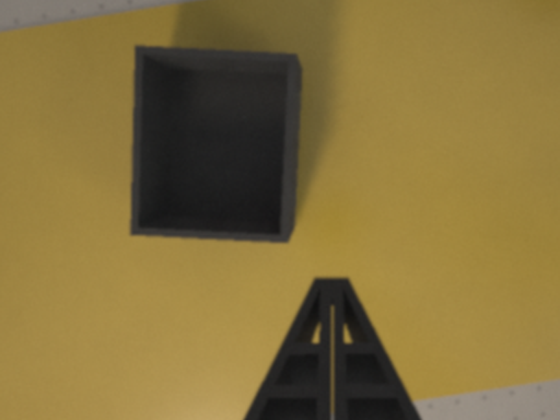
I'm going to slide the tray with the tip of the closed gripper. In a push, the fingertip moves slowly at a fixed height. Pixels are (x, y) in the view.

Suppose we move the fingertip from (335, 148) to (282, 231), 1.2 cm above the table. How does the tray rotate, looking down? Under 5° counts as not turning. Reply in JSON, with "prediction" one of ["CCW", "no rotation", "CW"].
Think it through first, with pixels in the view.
In the view, it goes mostly down.
The center of mass is at (225, 145).
The push's line passes right of the center of mass.
Pushing down, right of the center of mass, turns it clockwise.
Answer: {"prediction": "CW"}
